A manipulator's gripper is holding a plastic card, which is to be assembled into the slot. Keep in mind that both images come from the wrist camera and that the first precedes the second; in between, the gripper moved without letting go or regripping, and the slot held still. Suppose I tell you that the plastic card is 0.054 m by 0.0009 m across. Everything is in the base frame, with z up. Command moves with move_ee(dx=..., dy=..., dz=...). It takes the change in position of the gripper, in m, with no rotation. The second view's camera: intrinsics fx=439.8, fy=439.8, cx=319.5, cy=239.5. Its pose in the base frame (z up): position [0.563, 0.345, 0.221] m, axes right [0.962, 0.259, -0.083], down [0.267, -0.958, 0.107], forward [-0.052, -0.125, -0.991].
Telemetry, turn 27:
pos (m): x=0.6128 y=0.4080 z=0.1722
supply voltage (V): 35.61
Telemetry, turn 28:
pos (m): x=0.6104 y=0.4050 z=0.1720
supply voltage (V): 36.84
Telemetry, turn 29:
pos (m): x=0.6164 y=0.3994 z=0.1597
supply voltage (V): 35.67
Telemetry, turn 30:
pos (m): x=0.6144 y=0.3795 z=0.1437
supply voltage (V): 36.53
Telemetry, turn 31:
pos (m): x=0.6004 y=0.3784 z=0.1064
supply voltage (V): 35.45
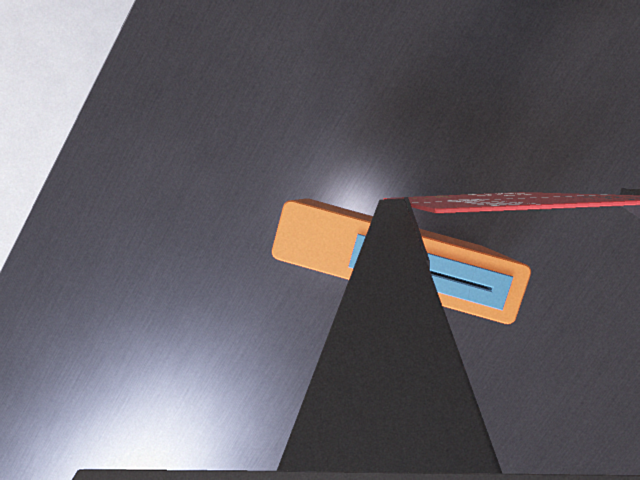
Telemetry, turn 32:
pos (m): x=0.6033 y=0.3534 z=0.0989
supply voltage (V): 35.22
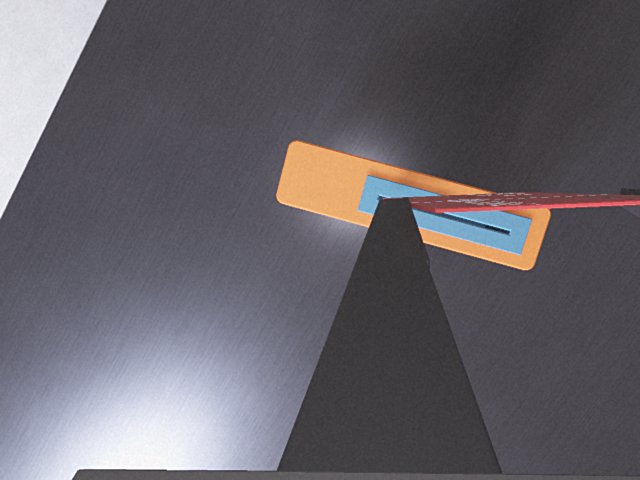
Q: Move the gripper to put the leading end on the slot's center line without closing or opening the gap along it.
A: move_ee(dx=-0.0001, dy=-0.0078, dz=0.0000)
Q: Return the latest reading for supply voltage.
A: 35.22 V
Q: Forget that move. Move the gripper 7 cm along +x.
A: move_ee(dx=0.0700, dy=0.0000, dz=0.0000)
